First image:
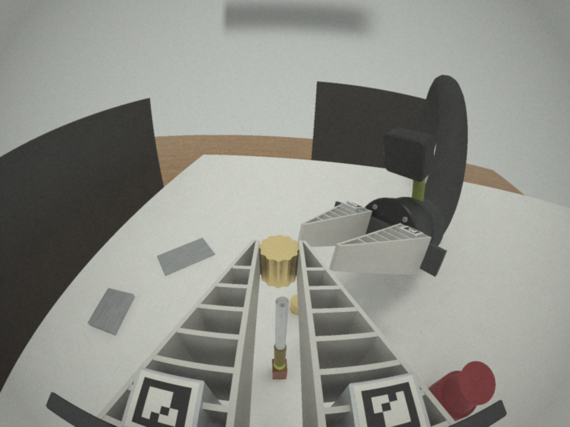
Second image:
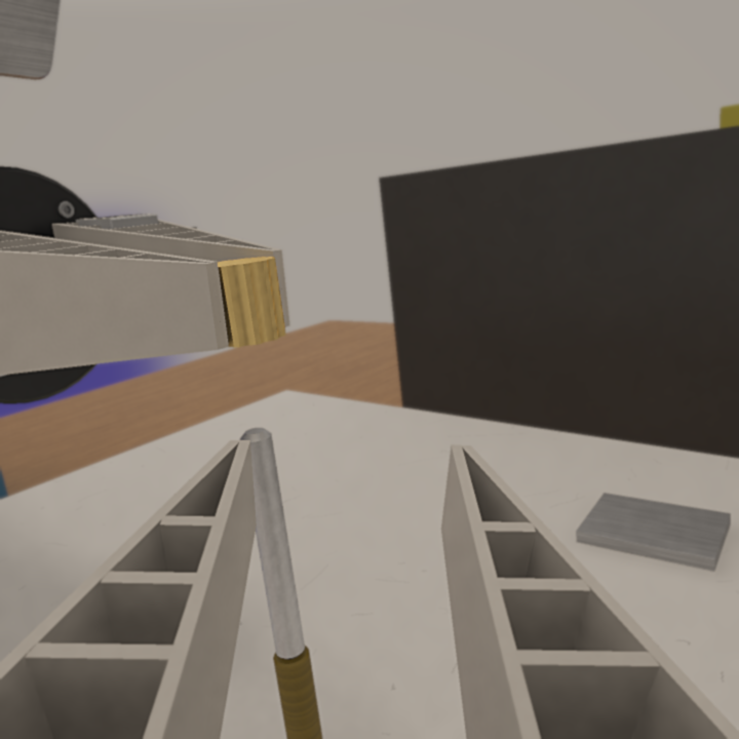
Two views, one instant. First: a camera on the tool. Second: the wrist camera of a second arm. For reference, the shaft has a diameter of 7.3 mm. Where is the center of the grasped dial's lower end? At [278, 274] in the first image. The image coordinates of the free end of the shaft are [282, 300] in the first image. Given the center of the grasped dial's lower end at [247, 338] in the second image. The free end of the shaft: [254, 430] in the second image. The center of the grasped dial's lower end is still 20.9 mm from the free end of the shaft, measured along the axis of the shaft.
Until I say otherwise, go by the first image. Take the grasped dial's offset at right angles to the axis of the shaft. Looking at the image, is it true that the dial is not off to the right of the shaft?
Yes
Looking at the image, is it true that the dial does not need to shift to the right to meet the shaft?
No
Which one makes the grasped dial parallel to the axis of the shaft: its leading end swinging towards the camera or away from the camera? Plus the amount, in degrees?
0 degrees
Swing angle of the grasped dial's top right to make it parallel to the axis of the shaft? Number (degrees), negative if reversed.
0
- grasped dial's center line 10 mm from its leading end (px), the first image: [278, 259]
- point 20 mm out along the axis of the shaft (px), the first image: [283, 275]
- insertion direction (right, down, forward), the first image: [-0.03, 0.84, 0.54]
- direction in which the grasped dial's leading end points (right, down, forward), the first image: [-0.03, 0.84, 0.54]
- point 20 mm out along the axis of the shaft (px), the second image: [240, 345]
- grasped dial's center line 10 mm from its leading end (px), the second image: [240, 294]
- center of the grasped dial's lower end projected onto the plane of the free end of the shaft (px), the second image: [261, 427]
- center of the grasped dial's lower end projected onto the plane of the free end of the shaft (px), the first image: [278, 300]
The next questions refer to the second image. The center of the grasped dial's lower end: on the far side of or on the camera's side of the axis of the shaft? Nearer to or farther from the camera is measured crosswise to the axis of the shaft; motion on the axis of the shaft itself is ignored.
far side
